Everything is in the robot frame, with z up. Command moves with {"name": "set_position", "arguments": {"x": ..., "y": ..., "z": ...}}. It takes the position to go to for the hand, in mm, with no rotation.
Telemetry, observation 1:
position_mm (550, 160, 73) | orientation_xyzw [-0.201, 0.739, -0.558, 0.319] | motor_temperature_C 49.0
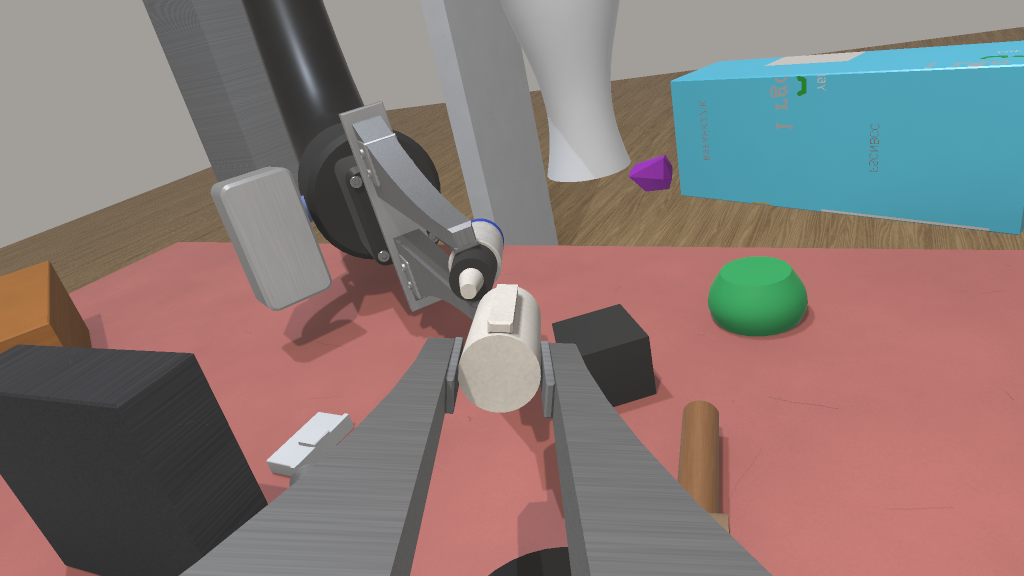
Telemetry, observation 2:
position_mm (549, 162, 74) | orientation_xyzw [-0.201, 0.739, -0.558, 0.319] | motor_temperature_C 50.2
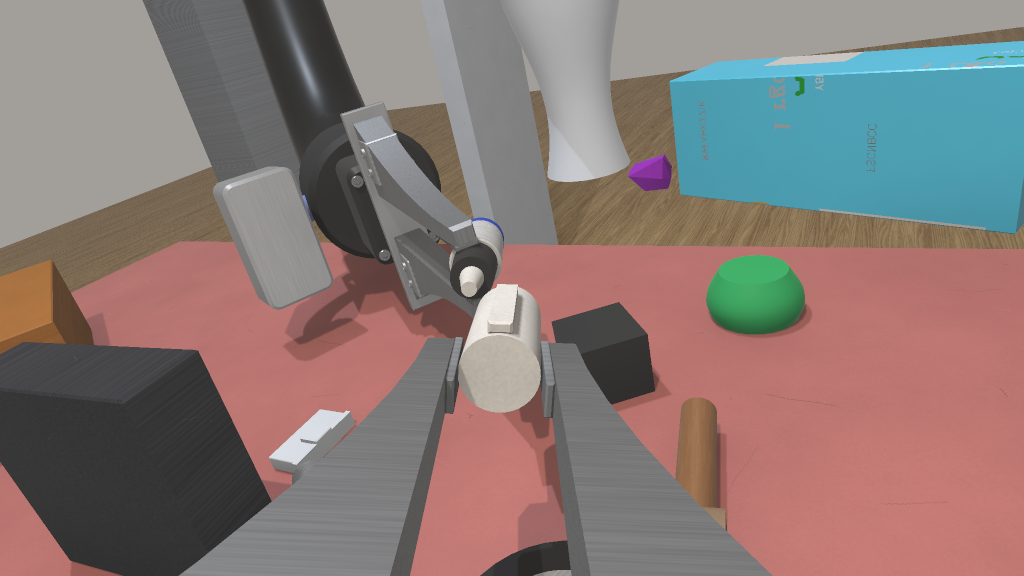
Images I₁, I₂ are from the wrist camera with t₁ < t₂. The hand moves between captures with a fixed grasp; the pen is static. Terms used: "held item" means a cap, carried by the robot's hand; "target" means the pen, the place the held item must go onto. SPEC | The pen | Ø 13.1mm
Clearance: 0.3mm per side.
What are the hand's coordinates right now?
(549, 162, 74)
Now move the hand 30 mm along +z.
{"name": "set_position", "arguments": {"x": 549, "y": 162, "z": 104}}
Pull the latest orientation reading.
[-0.201, 0.739, -0.558, 0.319]
